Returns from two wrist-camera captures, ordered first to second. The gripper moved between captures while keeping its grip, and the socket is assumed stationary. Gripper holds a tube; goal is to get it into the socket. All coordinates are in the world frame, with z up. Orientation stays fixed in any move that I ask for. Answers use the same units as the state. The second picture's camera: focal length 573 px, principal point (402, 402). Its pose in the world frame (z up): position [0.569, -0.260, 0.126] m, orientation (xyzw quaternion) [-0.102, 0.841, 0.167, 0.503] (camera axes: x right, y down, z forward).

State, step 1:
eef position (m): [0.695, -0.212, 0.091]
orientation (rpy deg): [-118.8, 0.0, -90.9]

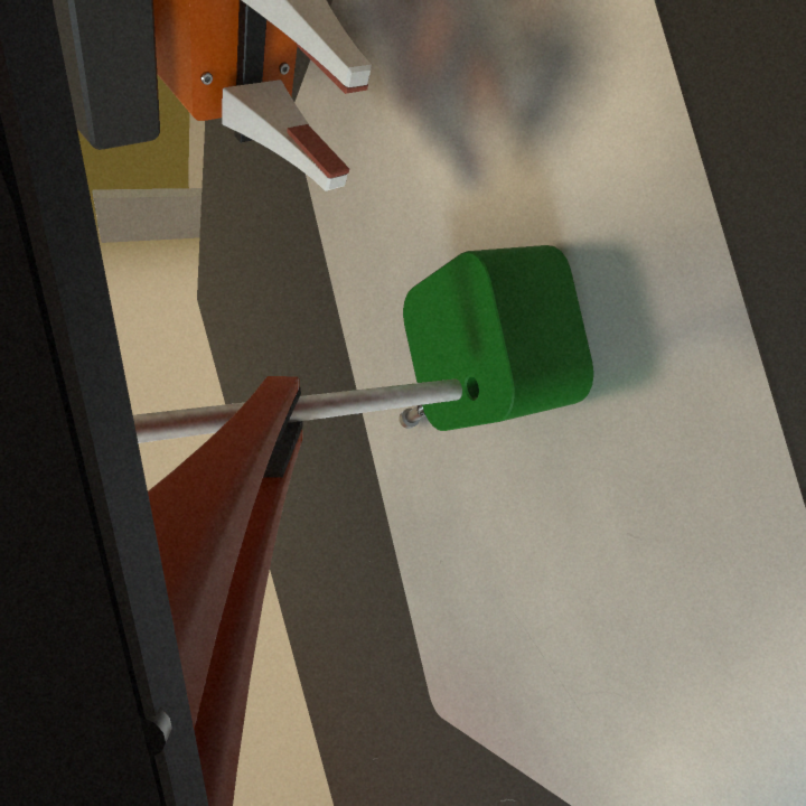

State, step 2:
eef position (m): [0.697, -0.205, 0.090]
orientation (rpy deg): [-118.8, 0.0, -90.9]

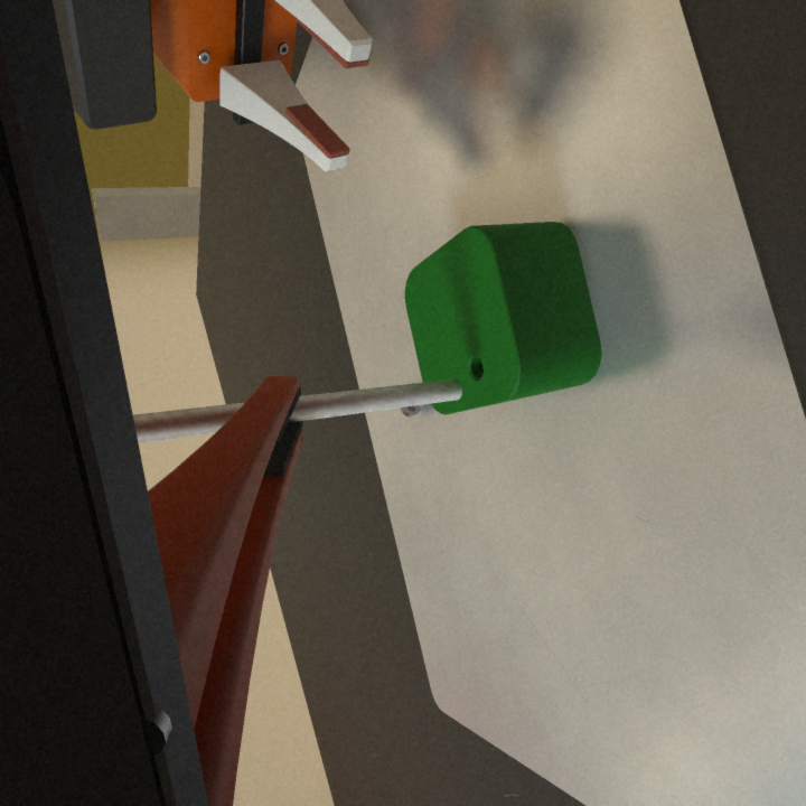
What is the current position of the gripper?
[0.697, -0.205, 0.090]
